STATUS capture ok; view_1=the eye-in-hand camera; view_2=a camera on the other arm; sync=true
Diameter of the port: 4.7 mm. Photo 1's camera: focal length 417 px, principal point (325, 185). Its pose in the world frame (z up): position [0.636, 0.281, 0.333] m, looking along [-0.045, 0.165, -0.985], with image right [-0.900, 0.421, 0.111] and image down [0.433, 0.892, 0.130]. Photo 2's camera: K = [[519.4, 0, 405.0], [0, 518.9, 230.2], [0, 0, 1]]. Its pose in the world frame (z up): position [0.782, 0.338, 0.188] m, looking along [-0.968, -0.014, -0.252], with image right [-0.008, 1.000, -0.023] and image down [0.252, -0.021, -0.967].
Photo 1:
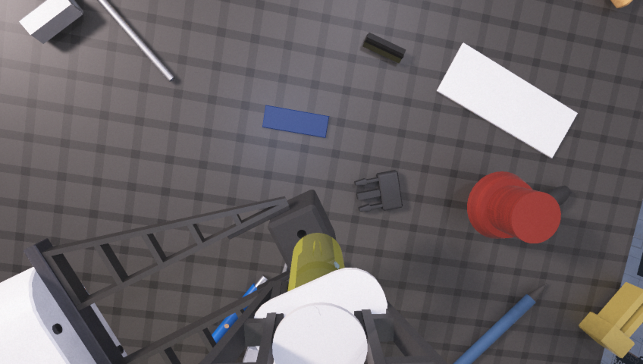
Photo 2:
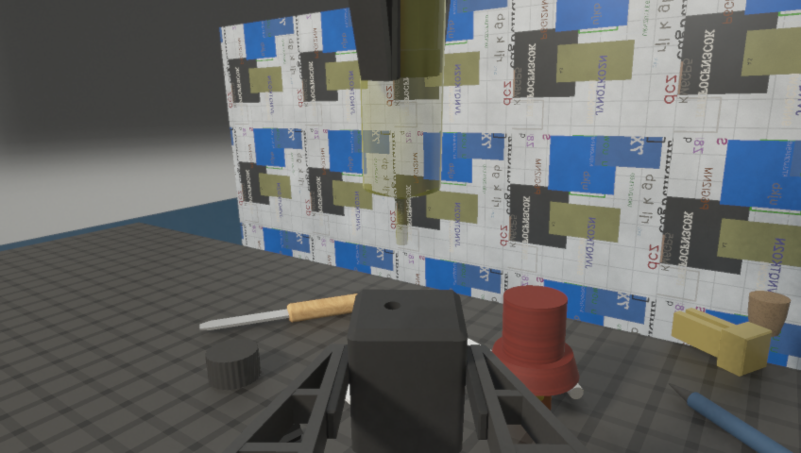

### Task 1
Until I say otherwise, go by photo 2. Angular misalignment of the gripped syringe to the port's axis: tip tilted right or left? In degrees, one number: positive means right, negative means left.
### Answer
0
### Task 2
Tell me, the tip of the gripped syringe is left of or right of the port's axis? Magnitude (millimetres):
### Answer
2.7 mm right
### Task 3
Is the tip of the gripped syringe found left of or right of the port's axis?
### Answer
right
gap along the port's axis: 15.8 mm
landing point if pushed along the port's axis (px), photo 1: (316, 232)
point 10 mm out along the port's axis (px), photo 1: (301, 240)
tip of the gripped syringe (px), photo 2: (401, 243)
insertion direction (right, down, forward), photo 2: [0.00, 0.94, 0.35]
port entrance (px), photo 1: (301, 234)
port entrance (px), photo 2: (392, 305)
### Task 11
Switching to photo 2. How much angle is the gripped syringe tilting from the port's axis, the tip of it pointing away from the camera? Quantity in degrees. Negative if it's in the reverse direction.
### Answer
0
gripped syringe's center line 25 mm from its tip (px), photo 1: (317, 264)
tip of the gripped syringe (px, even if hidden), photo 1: (317, 243)
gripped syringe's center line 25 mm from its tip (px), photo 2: (401, 154)
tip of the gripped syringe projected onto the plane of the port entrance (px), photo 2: (401, 293)
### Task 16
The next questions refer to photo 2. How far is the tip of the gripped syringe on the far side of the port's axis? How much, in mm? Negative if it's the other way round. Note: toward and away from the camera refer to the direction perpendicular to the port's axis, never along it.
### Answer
6.9
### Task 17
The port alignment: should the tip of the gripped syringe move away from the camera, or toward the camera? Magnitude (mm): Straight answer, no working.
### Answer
6.9 mm toward
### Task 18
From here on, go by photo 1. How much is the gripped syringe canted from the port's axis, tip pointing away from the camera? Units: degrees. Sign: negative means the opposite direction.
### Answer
0
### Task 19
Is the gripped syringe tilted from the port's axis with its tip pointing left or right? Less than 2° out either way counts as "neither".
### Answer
neither
